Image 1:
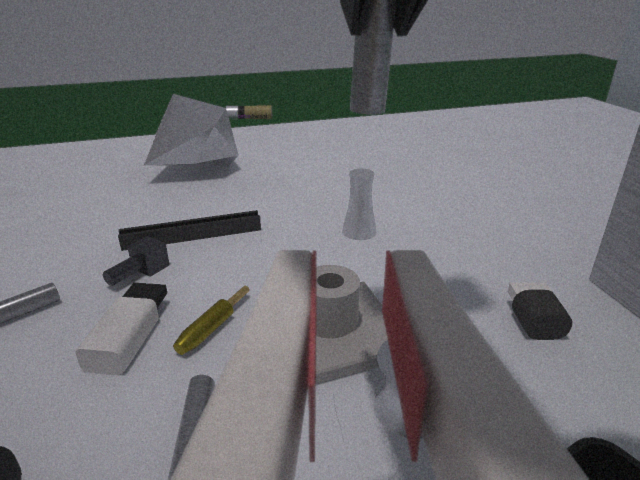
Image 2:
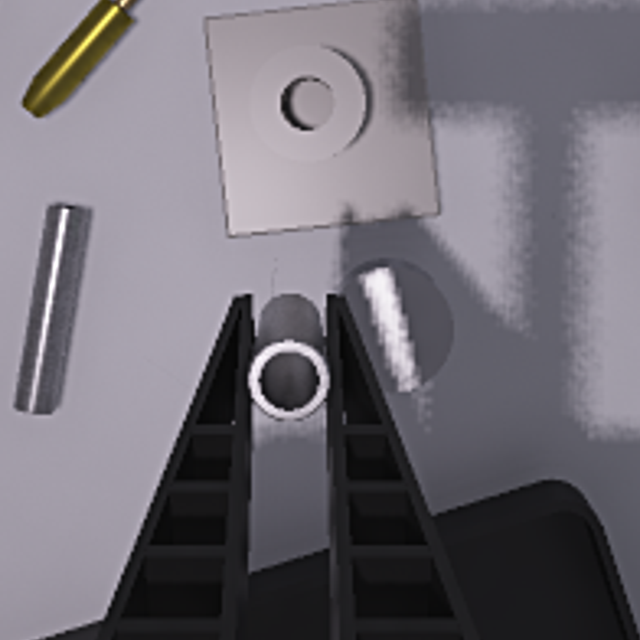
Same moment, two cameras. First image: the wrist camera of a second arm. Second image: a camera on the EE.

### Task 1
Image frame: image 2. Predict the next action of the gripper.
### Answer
Tilt the gripped pipe's tail end 3 deg to the left, pivoting on its leading end. Move the gripped pipe 37.8 mm toward the top of the picture. Then push it straight in.
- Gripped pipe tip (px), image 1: [367, 109]
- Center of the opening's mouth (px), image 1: [330, 280]
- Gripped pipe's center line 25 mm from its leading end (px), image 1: [375, 13]
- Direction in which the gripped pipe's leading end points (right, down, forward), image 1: [-0.04, 0.87, 0.48]
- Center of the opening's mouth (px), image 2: [307, 103]
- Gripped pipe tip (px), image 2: [290, 324]
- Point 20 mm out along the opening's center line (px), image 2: [303, 100]
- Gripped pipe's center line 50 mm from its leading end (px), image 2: [289, 380]
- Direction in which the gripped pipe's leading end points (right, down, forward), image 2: [0.00, -0.02, 1.00]
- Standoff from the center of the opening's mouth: 84.0 mm
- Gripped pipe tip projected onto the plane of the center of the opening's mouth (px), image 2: [307, 273]
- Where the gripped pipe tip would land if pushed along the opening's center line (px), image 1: [356, 336]
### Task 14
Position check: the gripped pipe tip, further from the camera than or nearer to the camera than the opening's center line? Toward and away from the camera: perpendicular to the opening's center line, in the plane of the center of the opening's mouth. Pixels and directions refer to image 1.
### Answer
Nearer
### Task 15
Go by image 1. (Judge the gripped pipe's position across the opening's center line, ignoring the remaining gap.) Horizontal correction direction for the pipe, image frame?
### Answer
left
